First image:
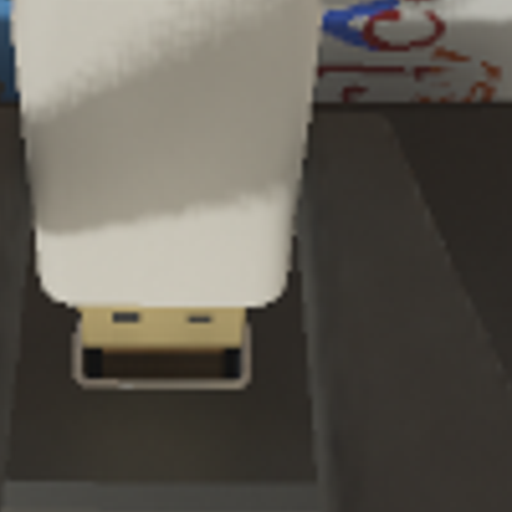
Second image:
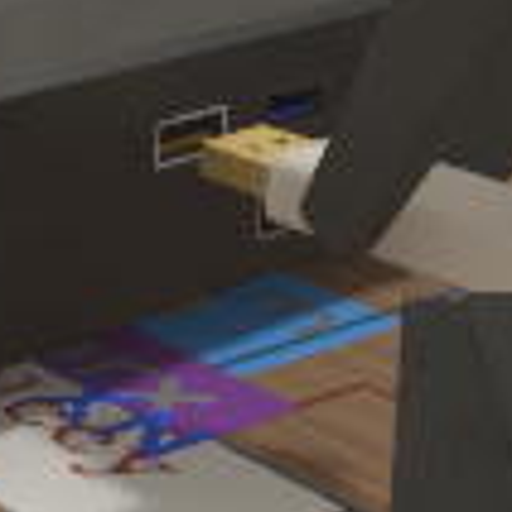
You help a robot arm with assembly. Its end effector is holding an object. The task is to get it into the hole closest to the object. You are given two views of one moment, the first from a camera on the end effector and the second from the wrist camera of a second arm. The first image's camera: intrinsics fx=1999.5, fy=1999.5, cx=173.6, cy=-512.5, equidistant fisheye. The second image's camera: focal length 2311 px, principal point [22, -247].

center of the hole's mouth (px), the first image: [162, 352]
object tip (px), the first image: [162, 320]
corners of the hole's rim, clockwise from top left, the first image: [83, 322], [241, 324], [242, 381], [82, 379]
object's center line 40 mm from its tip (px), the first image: [166, 58]
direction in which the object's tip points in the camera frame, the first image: [-0.01, 0.73, 0.68]
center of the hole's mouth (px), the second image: [190, 136]
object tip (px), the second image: [231, 149]
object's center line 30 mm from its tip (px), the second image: [429, 216]
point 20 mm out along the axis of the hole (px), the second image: [315, 178]
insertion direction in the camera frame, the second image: [-0.71, -0.14, 0.69]
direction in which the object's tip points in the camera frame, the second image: [-0.71, -0.14, 0.69]
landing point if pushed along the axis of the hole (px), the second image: [190, 136]
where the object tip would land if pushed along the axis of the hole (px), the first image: [162, 352]
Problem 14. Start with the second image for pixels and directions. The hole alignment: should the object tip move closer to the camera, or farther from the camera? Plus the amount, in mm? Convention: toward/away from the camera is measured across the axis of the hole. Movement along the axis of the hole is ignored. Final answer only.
0.0 mm
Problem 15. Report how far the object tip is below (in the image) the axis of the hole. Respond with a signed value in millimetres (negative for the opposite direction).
0.0
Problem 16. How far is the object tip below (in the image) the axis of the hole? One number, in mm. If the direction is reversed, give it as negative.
0.0
